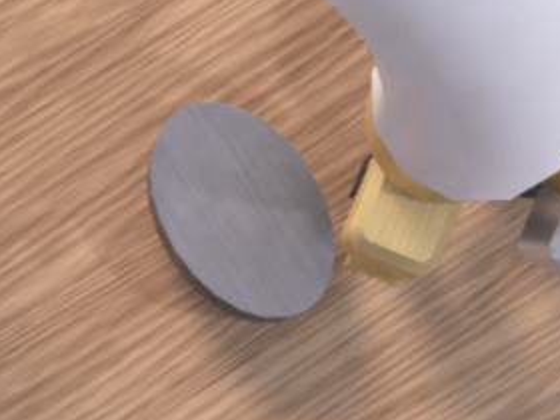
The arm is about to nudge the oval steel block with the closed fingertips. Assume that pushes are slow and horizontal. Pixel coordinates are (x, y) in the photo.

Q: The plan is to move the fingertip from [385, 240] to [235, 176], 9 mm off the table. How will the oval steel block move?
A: It slides, and turns counterclockwise by about 15° (seen from above).
